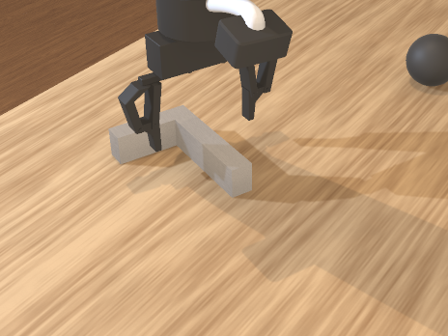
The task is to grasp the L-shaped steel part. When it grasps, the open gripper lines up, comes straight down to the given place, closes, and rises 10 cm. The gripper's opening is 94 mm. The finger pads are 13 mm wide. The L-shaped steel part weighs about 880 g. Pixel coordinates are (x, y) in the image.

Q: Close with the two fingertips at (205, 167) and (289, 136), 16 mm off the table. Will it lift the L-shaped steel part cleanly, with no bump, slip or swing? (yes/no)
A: no
